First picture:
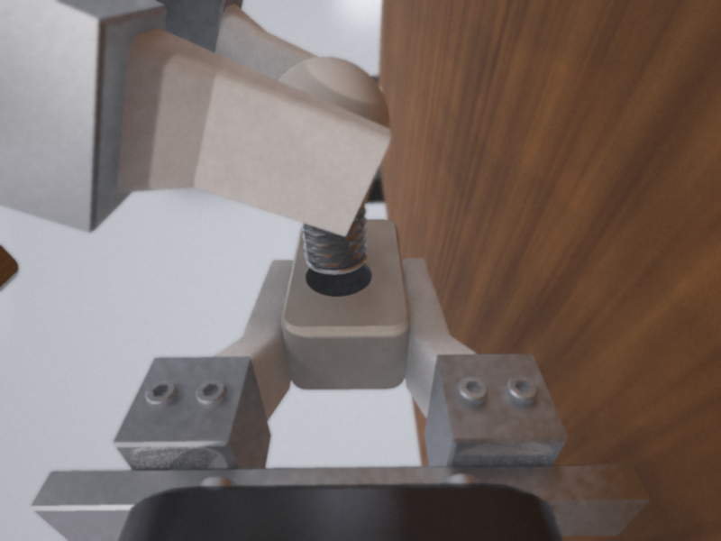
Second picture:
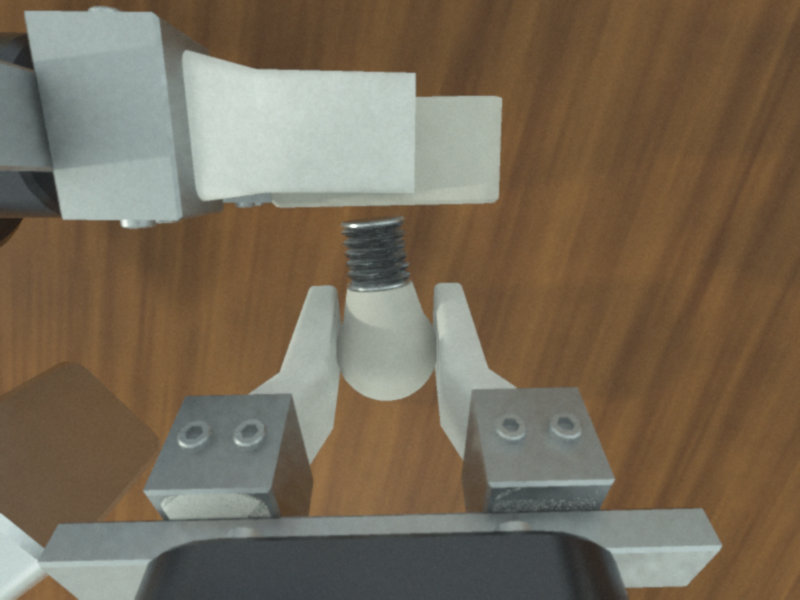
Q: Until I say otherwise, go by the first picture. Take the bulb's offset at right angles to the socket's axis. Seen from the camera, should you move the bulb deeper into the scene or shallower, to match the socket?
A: Shallower
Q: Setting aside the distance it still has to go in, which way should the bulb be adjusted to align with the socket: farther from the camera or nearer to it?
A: Nearer
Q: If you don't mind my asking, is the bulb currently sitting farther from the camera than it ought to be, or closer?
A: farther
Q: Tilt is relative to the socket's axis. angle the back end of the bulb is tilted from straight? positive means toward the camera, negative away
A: -4°
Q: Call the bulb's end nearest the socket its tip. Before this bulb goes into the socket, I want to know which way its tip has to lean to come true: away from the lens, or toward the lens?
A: Away from the lens
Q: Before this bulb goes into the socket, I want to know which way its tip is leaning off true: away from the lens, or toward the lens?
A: Toward the lens
